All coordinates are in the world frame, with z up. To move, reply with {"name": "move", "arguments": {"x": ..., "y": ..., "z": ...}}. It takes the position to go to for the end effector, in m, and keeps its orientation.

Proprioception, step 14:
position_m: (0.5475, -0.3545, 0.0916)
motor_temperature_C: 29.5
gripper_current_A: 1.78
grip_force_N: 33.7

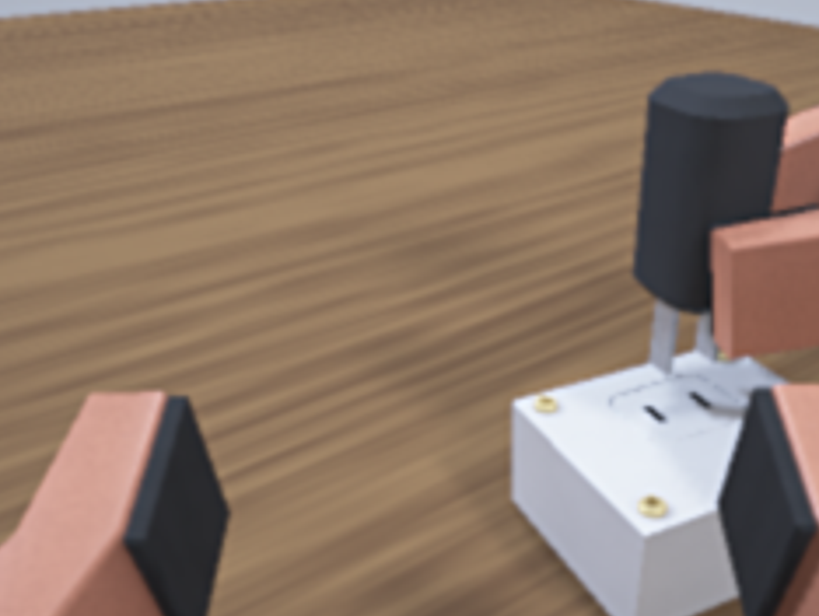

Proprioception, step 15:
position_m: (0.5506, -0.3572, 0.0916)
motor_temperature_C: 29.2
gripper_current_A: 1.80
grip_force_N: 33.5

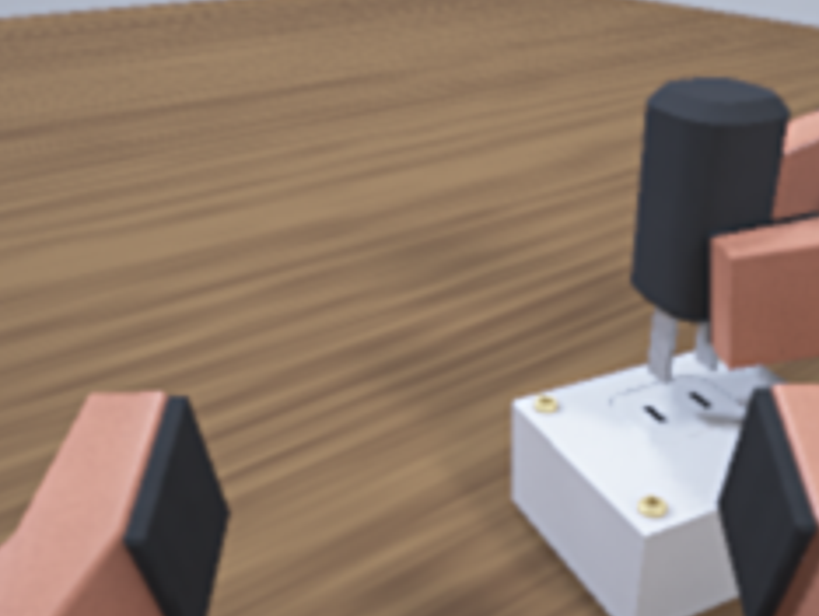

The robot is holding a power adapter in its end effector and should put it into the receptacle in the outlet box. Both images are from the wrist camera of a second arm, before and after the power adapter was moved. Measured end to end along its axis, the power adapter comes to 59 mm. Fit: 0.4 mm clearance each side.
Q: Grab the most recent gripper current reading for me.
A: 1.80 A
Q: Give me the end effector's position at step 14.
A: (0.5475, -0.3545, 0.0916)
